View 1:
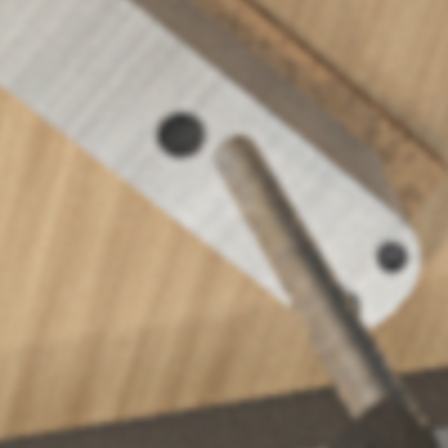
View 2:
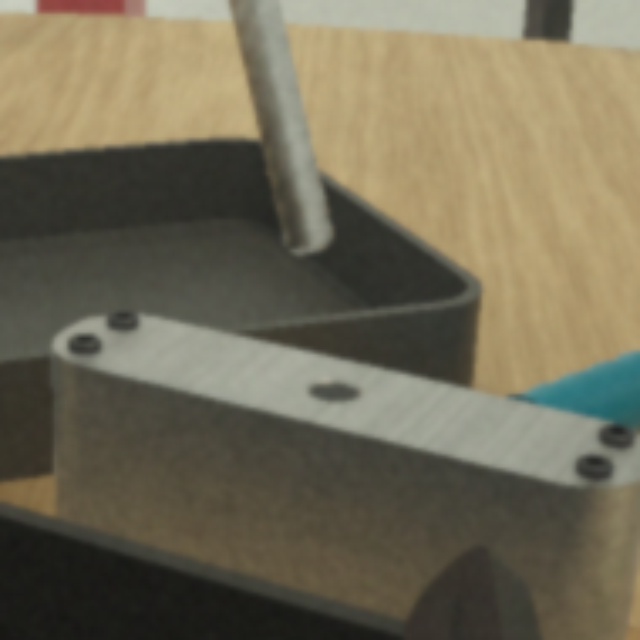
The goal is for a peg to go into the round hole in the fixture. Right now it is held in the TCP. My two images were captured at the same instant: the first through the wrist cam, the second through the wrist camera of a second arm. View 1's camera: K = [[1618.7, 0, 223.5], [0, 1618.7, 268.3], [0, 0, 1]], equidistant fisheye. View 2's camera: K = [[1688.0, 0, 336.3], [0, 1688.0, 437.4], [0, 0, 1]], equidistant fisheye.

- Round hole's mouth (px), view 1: (181, 136)
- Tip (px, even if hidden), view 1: (233, 151)
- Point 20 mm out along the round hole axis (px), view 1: (188, 193)
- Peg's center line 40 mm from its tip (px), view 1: (357, 364)
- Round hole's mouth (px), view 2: (334, 390)
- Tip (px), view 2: (311, 248)
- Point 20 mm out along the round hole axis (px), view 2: (343, 231)
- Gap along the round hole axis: 19.9 mm
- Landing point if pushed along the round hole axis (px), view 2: (302, 410)
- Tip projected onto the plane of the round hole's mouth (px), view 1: (222, 98)
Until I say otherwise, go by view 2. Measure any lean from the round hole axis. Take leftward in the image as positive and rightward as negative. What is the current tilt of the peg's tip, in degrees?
-16°
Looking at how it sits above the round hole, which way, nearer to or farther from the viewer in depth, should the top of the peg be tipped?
Toward the viewer
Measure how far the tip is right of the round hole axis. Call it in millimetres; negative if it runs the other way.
-3.6
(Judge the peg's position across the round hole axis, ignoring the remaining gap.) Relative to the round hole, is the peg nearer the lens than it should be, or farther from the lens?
Nearer
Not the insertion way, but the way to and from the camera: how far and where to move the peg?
6.2 mm farther from the camera
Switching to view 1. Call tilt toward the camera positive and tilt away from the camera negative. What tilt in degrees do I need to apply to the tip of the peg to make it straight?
-14°
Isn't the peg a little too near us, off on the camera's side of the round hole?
Yes
